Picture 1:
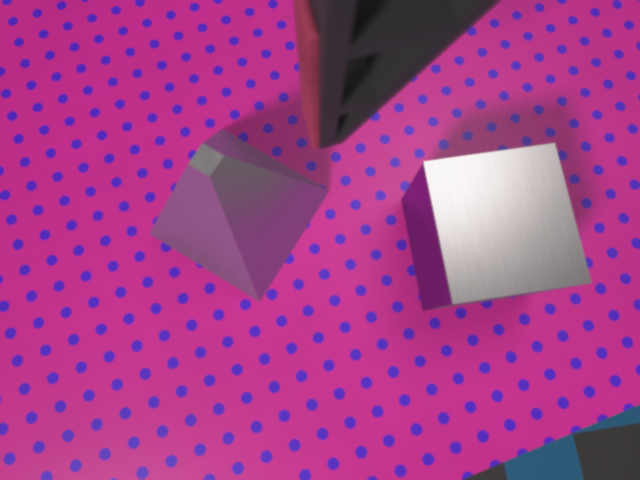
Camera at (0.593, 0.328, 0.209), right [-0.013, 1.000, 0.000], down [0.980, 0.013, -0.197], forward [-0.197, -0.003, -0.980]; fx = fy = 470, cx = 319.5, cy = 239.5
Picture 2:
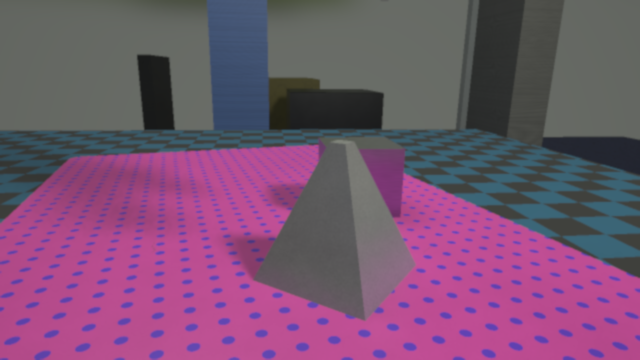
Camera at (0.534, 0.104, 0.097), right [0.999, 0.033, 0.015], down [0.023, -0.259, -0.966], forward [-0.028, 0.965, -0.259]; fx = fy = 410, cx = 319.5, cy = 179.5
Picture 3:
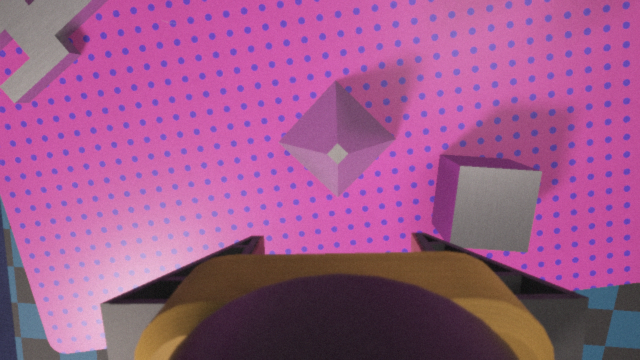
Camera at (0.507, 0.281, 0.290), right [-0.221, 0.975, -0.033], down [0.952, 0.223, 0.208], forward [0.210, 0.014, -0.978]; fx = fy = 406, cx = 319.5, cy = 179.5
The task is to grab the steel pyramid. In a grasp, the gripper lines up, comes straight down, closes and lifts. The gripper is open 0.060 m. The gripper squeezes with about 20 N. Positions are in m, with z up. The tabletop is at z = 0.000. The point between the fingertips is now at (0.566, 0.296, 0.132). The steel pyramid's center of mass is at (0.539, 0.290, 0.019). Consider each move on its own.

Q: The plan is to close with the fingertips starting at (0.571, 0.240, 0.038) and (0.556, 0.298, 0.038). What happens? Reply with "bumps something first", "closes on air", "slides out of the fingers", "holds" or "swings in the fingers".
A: bumps something first

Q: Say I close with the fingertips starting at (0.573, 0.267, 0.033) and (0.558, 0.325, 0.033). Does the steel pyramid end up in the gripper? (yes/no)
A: no
